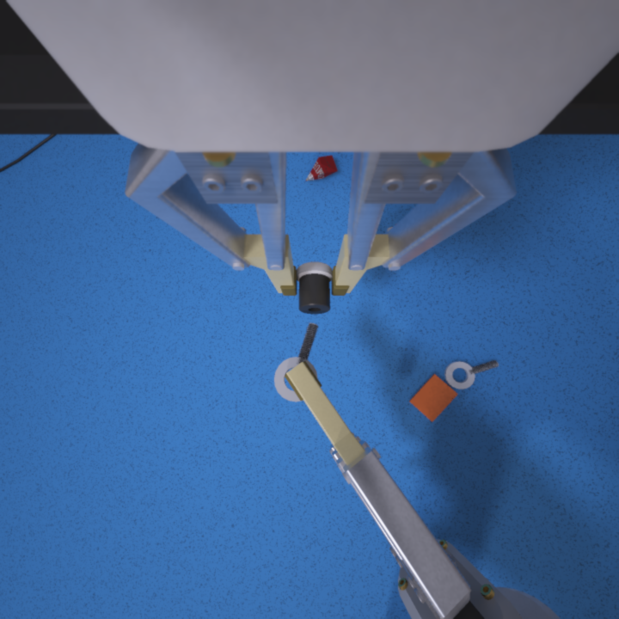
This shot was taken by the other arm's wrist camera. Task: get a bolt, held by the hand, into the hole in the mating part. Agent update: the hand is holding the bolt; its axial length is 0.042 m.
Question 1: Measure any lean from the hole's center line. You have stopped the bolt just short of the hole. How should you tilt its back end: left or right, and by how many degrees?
Right, 18°
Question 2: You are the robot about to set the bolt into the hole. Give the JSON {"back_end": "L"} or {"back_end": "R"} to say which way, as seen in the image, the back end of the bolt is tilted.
{"back_end": "L"}
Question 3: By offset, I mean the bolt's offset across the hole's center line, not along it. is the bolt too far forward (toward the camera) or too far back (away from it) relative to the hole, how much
too far back, 7.3 mm
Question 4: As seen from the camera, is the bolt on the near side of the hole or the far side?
far
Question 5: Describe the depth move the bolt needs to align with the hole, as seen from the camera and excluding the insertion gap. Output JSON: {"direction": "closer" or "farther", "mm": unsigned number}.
{"direction": "closer", "mm": 7.3}
